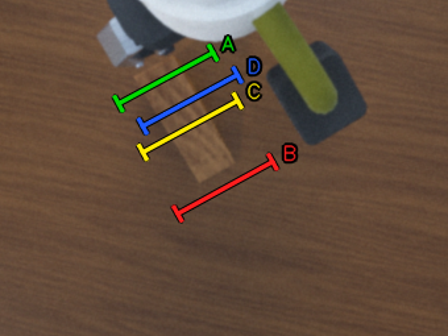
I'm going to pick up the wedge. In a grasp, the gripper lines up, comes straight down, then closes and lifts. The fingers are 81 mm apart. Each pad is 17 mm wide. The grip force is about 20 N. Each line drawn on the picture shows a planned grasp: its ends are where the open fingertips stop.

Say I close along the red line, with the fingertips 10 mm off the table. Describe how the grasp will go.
The fingers miss it, and close on air.
